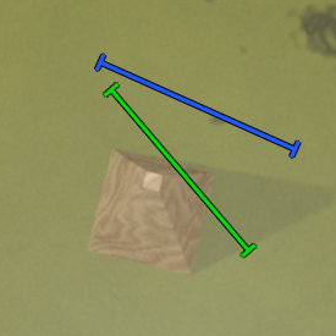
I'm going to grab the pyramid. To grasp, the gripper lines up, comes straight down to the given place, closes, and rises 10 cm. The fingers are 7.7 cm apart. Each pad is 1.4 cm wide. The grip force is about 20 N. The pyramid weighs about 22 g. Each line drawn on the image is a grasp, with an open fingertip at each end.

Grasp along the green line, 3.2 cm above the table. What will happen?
It slips out as the fingers close.
